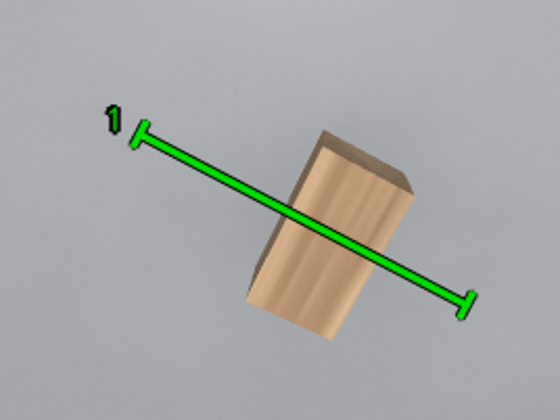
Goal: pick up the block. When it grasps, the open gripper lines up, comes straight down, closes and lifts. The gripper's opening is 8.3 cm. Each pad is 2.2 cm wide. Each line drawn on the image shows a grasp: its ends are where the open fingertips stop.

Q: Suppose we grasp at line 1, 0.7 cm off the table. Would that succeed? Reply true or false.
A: true
